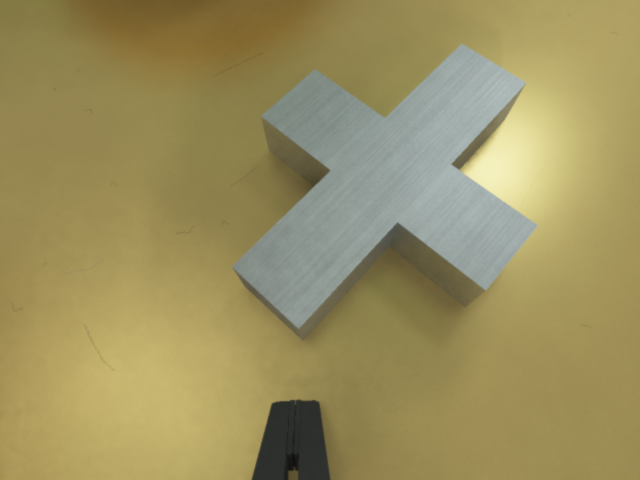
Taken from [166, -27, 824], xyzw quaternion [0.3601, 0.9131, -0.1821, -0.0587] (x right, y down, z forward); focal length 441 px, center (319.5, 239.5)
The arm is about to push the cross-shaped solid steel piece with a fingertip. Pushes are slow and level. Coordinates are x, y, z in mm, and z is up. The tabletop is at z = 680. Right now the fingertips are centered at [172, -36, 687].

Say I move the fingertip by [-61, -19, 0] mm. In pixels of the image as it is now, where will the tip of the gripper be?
[394, 232]

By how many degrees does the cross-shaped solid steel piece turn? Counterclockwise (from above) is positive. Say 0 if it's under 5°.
0
